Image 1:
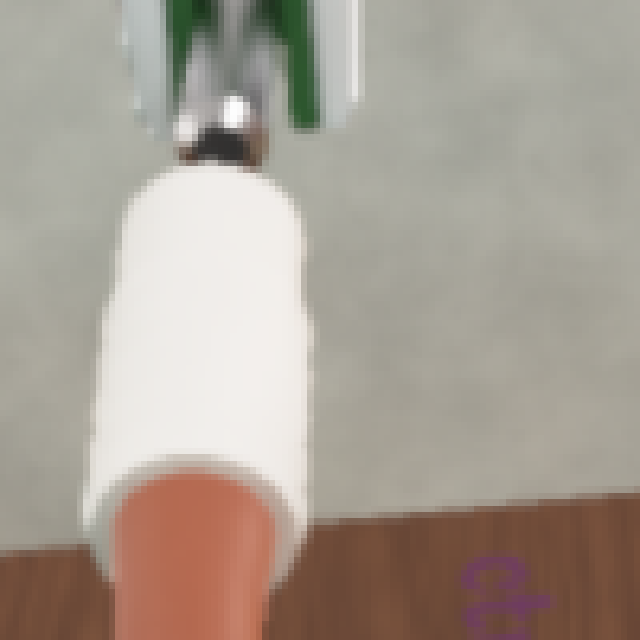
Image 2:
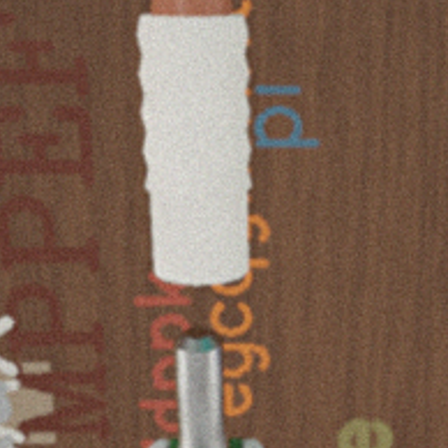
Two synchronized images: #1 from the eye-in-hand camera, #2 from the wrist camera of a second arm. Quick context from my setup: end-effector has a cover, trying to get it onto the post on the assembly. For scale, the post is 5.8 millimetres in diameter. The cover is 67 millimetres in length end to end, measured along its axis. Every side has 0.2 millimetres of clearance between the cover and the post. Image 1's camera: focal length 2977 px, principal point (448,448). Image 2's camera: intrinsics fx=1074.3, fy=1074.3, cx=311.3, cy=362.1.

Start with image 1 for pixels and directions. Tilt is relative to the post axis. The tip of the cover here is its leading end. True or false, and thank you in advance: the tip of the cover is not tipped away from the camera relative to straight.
True
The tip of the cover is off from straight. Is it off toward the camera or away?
toward
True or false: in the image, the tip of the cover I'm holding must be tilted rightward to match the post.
True
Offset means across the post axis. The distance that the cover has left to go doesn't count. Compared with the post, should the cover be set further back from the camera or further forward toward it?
Further forward
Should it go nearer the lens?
Yes
